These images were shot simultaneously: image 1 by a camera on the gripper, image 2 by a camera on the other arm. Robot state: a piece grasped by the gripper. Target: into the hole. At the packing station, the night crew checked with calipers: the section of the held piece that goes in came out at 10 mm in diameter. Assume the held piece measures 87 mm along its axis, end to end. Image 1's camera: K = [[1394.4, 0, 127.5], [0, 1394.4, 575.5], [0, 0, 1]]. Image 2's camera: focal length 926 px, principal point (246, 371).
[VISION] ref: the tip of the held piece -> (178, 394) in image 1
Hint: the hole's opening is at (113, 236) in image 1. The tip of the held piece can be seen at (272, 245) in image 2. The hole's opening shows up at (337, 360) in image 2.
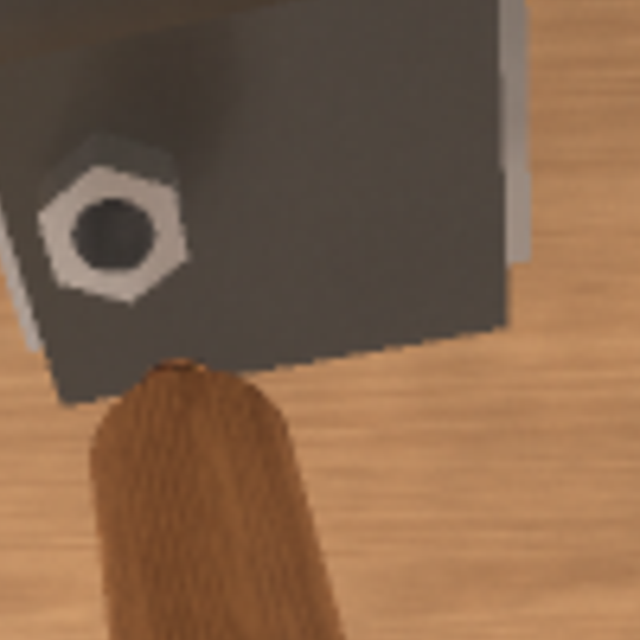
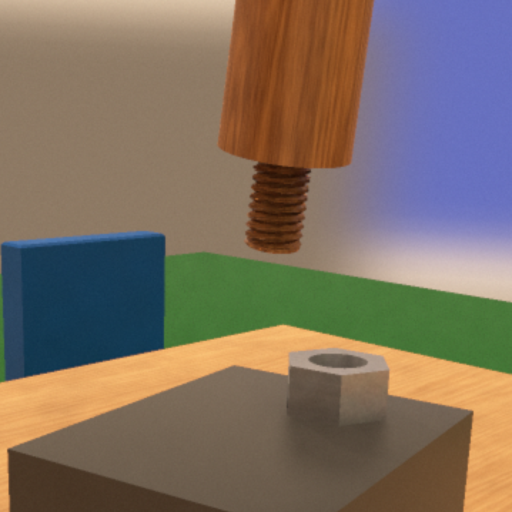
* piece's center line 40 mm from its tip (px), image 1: (214, 584)
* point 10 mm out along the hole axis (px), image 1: (112, 280)
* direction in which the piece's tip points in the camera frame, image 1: [-0.06, -0.56, 0.83]
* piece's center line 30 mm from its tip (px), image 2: (296, 63)
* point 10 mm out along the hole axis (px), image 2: (341, 304)
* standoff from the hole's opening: 20 mm
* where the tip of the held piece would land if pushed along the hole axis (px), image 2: (267, 356)
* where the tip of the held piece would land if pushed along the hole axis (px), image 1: (174, 303)
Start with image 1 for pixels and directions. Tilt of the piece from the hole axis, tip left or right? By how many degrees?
left, 3°
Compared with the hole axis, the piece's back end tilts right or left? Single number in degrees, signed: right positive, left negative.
3
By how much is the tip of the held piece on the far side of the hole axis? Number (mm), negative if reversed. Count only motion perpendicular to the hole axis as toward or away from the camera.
10
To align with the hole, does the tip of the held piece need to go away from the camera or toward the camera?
toward
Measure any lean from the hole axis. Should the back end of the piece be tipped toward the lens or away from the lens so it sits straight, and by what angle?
Away from the lens, 10°
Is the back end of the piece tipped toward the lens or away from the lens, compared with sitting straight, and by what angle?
Toward the lens, 10°
